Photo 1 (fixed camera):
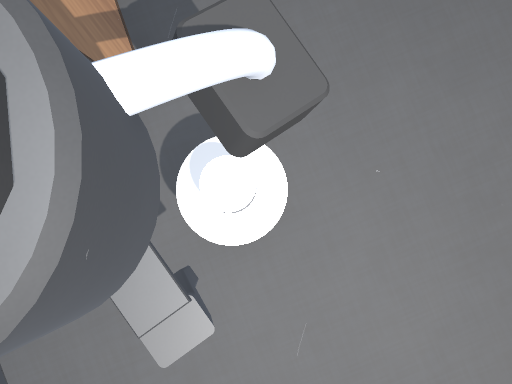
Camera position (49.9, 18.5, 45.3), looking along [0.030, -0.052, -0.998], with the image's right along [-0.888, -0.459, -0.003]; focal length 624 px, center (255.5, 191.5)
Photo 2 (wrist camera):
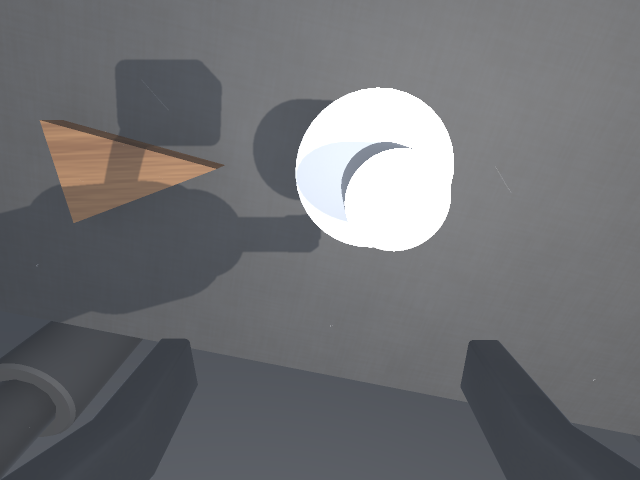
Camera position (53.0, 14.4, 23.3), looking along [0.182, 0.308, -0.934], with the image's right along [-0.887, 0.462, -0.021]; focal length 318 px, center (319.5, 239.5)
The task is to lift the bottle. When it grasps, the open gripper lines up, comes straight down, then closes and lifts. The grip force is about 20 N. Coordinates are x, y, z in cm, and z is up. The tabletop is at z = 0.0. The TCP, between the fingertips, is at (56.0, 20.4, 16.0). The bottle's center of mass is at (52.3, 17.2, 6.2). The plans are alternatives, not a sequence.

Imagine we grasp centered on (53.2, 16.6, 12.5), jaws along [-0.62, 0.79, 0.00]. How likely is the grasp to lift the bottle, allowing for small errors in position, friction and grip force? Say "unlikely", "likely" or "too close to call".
likely

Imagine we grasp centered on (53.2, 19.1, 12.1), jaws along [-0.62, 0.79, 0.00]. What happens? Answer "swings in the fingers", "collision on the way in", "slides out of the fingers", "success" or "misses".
slides out of the fingers

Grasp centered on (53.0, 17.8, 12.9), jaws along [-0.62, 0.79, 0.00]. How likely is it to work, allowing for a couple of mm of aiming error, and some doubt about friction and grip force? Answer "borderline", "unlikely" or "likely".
likely

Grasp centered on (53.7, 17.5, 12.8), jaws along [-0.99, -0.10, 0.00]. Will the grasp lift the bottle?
Yes

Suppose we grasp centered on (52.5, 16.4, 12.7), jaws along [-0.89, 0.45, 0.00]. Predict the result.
It's held firmly, and lifts cleanly.

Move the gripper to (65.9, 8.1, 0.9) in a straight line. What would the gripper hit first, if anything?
The bottle

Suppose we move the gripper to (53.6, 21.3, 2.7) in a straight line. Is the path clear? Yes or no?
No

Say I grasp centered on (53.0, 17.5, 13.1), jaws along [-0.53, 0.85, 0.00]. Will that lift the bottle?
Yes

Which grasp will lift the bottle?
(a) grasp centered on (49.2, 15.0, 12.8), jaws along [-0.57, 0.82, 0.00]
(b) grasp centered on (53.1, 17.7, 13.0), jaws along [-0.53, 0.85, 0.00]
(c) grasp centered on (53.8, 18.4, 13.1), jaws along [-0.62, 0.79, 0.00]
(b)

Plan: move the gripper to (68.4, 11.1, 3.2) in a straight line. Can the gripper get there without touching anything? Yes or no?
Yes
